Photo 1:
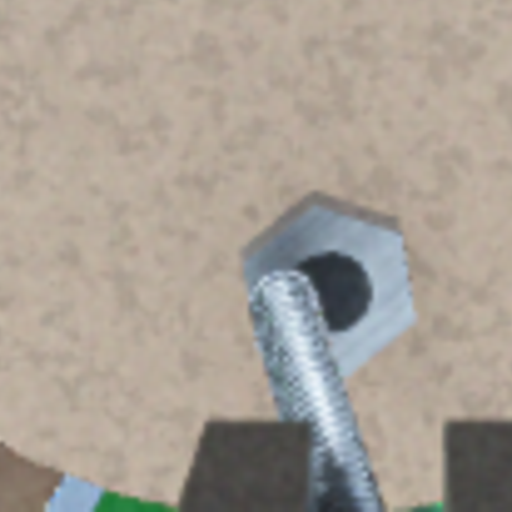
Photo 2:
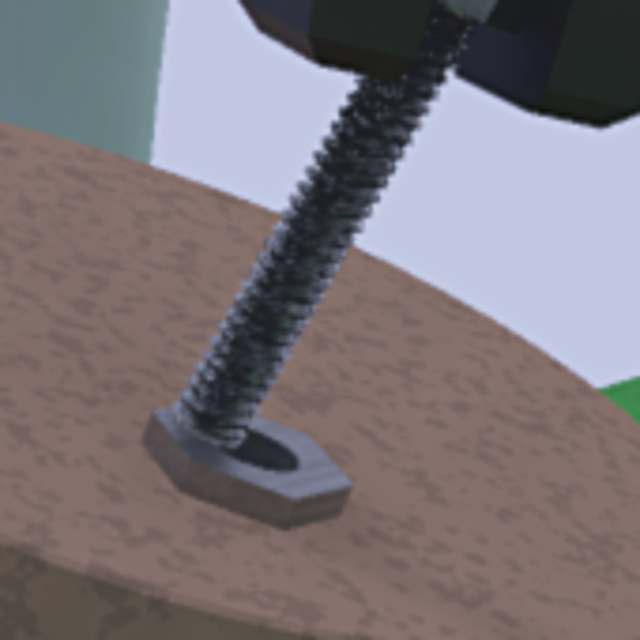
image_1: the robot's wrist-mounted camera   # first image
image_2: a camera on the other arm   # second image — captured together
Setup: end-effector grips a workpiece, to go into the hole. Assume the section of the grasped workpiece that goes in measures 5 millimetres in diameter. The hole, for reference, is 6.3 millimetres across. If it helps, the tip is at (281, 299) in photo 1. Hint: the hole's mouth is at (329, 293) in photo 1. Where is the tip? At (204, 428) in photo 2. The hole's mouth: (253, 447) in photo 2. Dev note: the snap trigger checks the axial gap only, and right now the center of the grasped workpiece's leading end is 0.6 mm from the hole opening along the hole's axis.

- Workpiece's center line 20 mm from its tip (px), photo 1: (336, 482)
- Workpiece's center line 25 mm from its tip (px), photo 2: (407, 68)
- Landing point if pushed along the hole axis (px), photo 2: (201, 436)
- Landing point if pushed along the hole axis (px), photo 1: (280, 295)

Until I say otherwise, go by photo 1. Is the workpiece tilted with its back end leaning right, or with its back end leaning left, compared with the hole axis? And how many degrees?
Right, 9 degrees

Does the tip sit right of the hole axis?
No

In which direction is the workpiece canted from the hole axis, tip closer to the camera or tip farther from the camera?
Closer

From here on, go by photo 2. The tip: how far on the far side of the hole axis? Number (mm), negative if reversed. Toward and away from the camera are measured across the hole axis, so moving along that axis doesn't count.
-1.3

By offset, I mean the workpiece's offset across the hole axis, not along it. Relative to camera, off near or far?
Near
